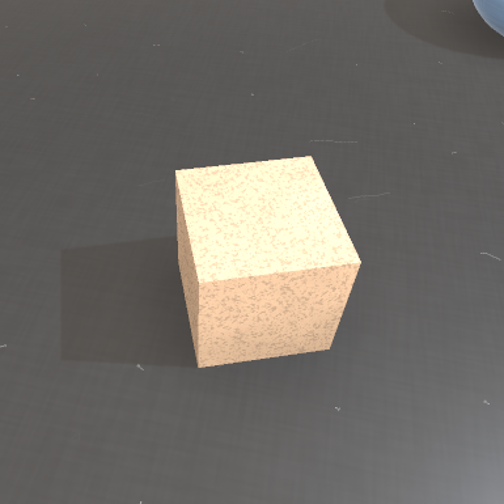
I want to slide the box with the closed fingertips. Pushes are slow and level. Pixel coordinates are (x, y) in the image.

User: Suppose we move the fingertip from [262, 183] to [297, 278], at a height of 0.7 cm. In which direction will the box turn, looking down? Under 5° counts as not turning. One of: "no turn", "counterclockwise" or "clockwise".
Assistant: clockwise
